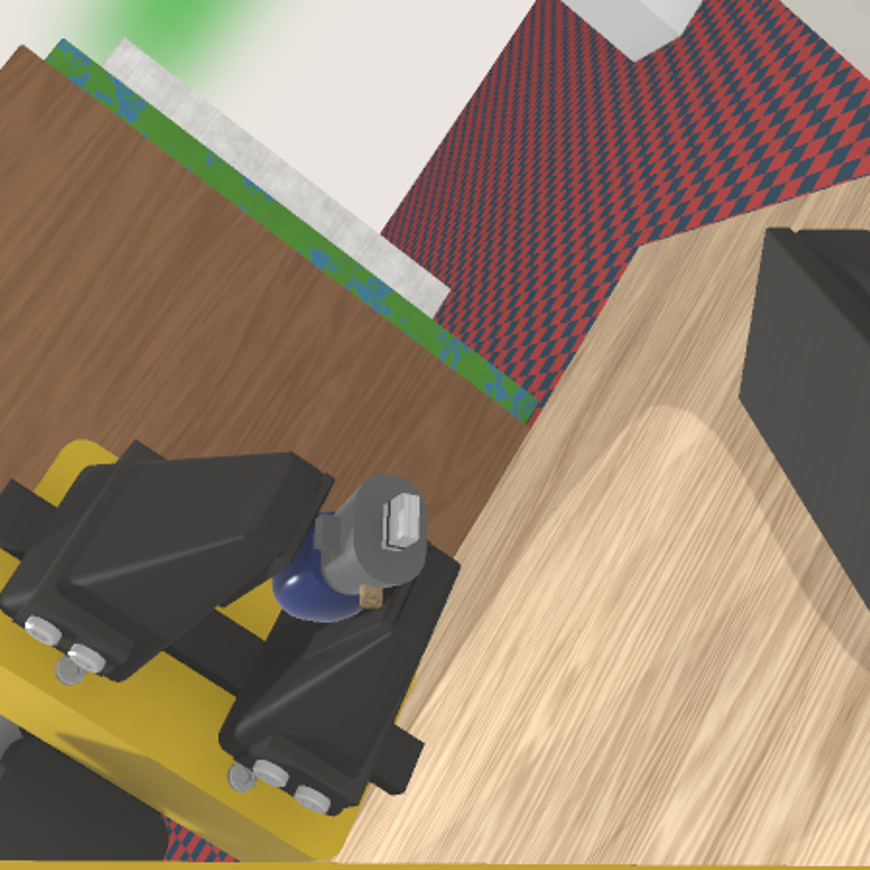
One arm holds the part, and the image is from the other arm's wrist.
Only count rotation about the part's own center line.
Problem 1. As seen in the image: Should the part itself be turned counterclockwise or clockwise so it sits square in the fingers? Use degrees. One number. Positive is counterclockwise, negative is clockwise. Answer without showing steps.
-23.0
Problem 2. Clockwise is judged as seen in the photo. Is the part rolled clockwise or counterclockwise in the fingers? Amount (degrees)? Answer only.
23.0° counterclockwise
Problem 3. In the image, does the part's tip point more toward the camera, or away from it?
toward
